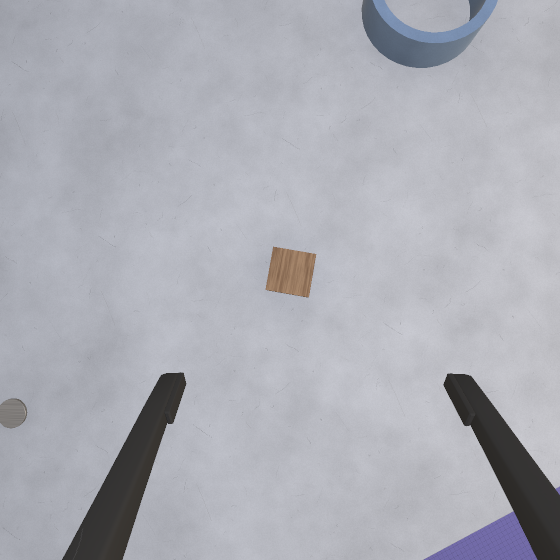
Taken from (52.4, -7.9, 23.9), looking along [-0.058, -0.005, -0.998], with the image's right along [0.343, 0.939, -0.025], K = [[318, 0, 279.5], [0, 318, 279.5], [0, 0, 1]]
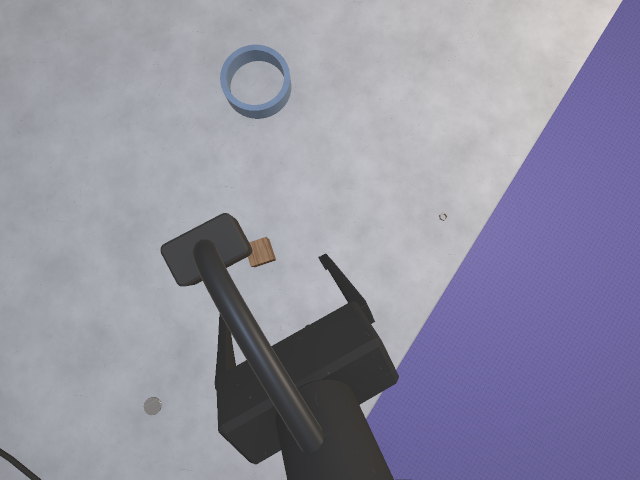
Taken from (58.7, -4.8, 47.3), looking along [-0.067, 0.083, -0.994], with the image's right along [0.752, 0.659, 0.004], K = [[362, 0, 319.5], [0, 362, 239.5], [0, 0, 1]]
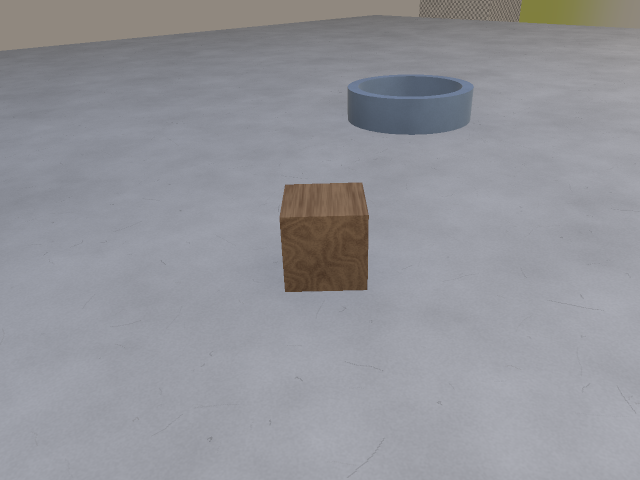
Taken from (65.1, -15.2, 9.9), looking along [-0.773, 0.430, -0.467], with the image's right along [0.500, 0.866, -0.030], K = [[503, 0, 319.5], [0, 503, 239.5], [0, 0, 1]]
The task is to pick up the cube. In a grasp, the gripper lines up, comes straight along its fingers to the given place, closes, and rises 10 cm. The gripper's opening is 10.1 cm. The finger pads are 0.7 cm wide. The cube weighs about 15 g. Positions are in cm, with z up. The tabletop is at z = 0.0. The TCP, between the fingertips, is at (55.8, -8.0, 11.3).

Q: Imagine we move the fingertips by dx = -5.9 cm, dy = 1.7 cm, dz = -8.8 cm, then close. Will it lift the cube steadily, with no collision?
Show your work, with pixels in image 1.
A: Open fingertips: (222, 253) and (371, 252)
Their height above the table: 2.4 cm
Way in: clear.
The fingers overlap it by 0.8 cm from their tips.
Width at the pads: 2.9 cm
Once gripped, the pads press on it about 5° from head-on.
Weight: about 15 g
Center of mass: (290, 273)
The pads can hold that.
Answer: Yes

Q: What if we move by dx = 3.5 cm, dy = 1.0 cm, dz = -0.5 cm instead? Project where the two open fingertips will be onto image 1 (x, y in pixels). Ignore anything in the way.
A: (241, 450) and (496, 452)

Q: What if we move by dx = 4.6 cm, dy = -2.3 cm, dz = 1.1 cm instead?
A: (154, 532) and (446, 537)

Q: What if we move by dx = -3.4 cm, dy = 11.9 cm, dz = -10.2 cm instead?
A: (370, 239) and (513, 238)

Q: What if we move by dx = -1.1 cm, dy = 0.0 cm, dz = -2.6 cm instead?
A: (195, 341) and (408, 341)
